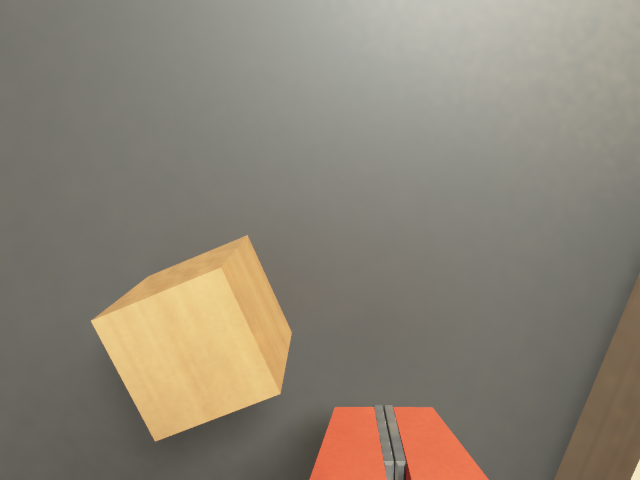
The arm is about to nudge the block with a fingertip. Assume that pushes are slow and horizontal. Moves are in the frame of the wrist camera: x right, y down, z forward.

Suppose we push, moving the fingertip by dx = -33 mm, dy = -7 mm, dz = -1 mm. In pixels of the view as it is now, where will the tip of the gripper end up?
(204, 392)

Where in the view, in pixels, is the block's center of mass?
(206, 327)

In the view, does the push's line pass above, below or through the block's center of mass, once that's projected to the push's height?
Below it

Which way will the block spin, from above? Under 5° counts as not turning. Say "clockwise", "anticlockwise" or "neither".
clockwise
